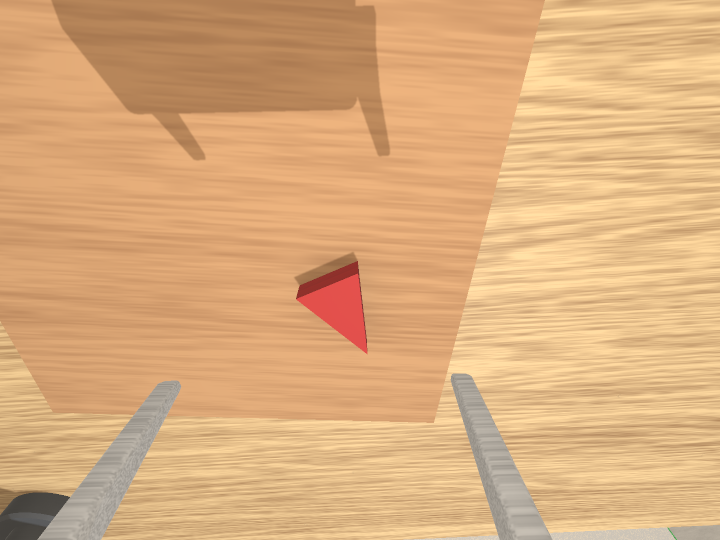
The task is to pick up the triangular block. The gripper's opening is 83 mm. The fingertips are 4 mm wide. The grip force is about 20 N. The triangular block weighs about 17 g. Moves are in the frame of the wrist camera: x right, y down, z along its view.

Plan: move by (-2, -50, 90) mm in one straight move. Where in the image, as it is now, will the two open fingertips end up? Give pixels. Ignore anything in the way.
(262, 244) and (405, 241)

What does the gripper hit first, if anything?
Nothing
